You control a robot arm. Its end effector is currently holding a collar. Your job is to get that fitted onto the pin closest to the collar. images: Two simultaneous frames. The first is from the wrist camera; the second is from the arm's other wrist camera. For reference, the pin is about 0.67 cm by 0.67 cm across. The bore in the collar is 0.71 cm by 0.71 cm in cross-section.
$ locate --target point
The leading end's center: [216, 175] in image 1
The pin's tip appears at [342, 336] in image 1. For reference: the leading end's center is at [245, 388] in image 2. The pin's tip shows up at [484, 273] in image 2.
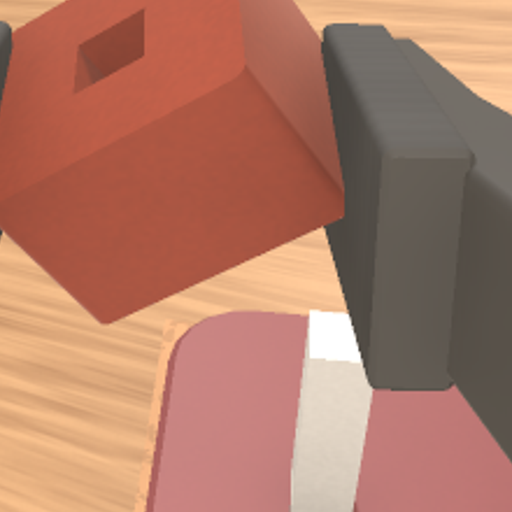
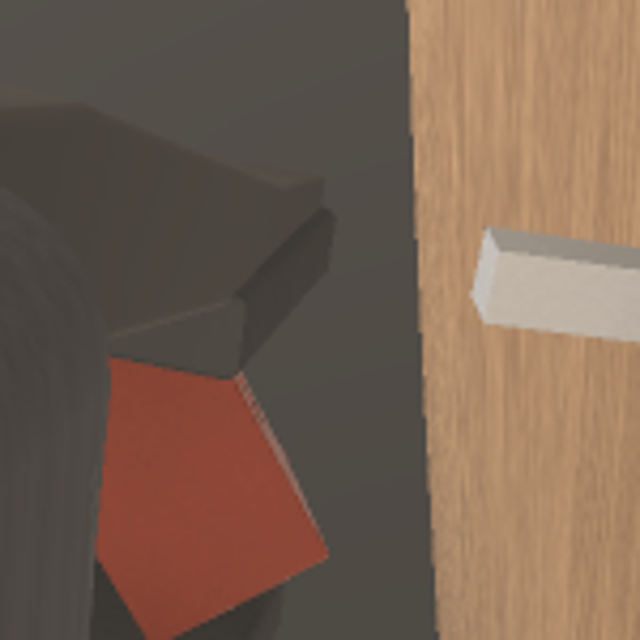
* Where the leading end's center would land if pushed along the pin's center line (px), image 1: [208, 325]
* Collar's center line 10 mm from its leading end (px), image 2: [145, 440]
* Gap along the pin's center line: 19 mm

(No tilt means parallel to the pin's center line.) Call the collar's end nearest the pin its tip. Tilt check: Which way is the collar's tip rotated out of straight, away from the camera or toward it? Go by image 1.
The tip is rotated 10° away from the camera.

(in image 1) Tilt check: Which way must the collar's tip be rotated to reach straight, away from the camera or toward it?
The tip must be rotated 10° toward the camera.

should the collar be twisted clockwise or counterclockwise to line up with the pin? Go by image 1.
clockwise

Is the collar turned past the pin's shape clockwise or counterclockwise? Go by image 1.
counterclockwise
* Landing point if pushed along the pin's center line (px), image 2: [455, 413]

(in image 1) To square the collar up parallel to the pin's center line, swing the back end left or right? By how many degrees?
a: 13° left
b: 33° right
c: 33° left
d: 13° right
b

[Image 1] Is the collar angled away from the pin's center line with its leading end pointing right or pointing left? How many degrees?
33° right
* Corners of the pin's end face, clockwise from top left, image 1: [309, 310], [374, 316], [377, 363], [309, 357]
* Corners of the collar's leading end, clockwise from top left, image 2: [169, 232], [286, 457], [333, 560], [195, 302]
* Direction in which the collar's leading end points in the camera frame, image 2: [0.86, -0.45, 0.23]
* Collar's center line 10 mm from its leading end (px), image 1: [155, 104]

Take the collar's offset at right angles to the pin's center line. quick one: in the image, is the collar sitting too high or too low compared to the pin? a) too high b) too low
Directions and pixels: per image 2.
b

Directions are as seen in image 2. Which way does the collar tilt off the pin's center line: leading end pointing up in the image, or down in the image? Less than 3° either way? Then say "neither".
Up

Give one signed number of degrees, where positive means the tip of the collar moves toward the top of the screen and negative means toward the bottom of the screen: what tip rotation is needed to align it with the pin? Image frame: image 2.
-34
